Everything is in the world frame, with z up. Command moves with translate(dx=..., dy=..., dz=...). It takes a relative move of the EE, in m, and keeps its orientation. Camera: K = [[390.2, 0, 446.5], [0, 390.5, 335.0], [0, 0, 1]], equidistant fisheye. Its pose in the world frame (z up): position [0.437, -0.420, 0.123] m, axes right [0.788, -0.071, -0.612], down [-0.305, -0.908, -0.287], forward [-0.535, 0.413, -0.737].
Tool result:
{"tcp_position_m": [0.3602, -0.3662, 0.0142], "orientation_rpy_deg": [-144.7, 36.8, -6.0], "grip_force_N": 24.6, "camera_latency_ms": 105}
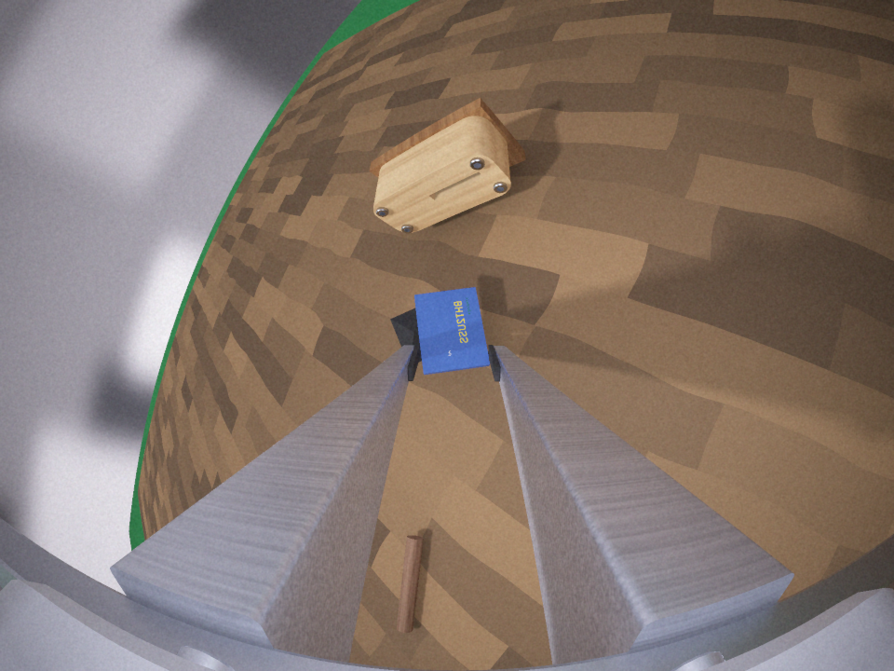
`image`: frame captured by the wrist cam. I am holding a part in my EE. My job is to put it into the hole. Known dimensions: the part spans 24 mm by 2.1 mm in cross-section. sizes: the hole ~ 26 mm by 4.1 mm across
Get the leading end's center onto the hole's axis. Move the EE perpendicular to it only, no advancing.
translate(dx=0.0097, dy=-0.0013, dz=0.0076)
